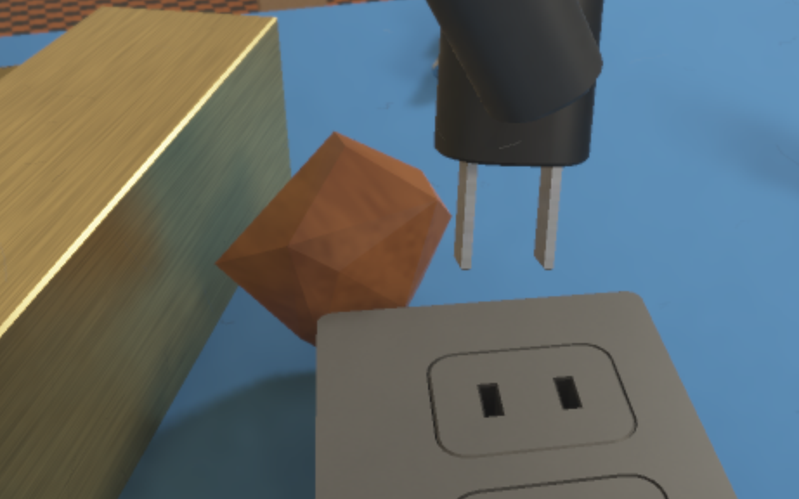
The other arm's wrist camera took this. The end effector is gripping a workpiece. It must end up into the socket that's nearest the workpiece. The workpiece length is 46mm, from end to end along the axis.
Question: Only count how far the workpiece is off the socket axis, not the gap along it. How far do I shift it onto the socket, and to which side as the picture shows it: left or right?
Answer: 4.9 mm to the right
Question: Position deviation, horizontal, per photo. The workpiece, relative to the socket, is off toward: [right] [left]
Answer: Left
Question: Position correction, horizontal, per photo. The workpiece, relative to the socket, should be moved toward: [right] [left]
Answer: Right
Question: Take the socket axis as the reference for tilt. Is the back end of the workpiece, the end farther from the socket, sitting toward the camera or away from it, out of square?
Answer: Away from it
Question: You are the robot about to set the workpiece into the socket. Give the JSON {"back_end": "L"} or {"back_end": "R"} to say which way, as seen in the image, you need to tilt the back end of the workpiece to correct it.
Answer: {"back_end": "L"}
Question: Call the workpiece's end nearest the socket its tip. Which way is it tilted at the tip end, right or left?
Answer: left
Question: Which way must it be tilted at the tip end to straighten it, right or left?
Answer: right
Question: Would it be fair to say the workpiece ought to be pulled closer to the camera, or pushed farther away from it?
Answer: pulled
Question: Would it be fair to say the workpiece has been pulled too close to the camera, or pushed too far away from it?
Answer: pushed
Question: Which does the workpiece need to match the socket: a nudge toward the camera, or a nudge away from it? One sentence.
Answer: It needs a nudge toward the camera.
